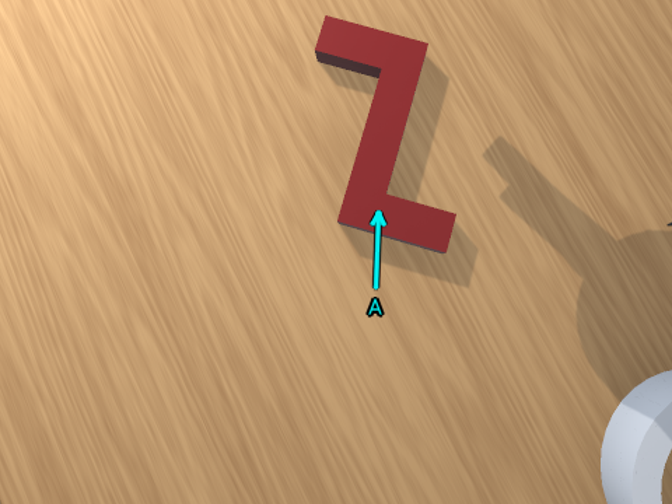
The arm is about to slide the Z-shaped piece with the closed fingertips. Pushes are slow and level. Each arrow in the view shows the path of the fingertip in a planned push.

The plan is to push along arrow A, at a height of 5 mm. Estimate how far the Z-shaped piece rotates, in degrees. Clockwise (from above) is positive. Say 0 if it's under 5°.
0
